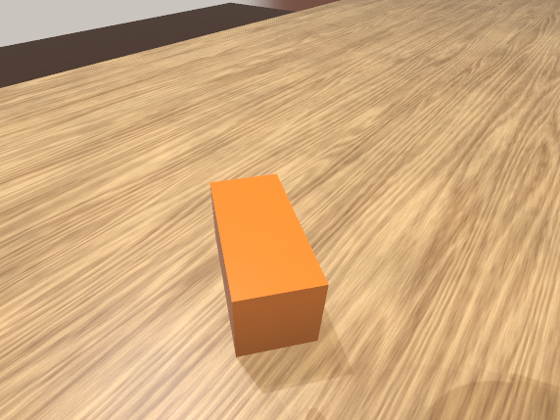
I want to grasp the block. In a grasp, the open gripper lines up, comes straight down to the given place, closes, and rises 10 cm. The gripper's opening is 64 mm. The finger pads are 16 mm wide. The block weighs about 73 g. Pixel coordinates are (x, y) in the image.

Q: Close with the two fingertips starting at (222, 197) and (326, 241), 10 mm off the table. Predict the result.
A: It slips out of the fingers as they lift.
